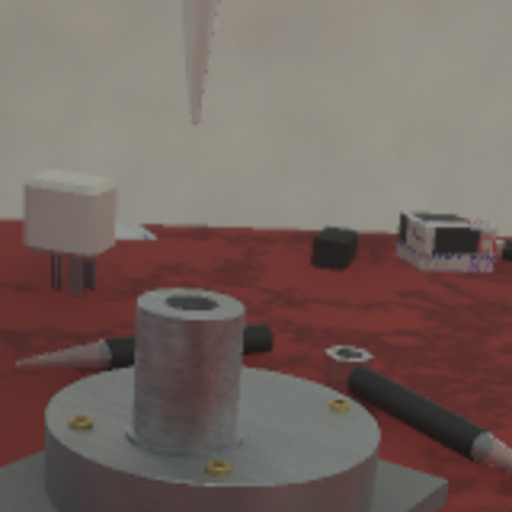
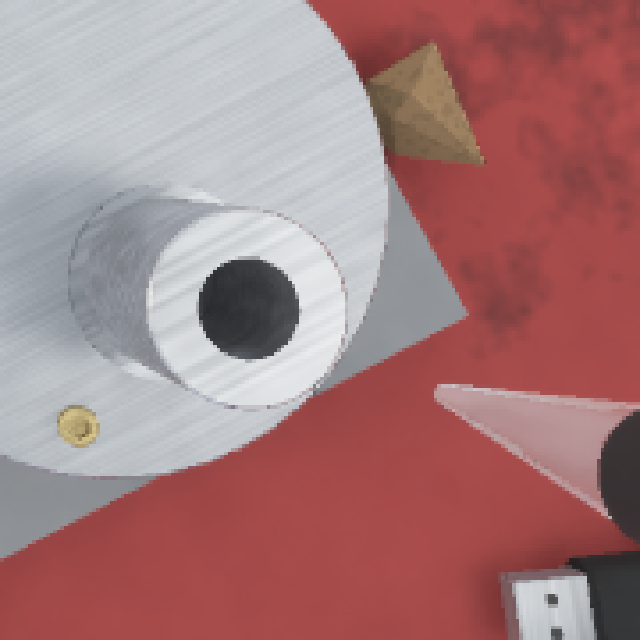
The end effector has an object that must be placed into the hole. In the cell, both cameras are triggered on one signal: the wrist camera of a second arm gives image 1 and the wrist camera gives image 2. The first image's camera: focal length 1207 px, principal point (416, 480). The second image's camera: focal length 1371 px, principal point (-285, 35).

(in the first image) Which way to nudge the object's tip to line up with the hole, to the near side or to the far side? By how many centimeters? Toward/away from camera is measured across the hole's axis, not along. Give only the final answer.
0.4 cm to the far side
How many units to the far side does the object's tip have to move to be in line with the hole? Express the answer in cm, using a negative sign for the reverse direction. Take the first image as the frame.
0.4
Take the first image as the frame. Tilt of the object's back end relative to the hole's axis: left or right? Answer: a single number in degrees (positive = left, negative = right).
0
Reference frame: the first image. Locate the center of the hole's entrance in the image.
(191, 303)
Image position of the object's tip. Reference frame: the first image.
(194, 122)
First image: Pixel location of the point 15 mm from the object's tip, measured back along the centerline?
(197, 50)
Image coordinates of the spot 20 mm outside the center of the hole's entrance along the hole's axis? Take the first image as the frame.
(195, 219)
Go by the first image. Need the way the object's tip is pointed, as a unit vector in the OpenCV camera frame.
[-0.11, 0.91, 0.40]
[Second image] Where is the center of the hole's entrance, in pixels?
(248, 308)
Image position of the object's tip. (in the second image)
(444, 394)
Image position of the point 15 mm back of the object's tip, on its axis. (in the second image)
(535, 427)
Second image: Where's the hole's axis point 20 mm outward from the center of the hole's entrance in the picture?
(315, 330)
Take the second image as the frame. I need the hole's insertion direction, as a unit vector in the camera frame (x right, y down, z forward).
[0.01, 0.08, 1.00]
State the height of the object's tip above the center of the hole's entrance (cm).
4.2
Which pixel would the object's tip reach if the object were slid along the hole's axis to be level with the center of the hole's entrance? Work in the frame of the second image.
(272, 333)
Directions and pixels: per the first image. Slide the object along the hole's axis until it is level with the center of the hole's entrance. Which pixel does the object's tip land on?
(185, 307)
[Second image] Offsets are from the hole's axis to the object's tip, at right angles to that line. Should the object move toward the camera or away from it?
toward
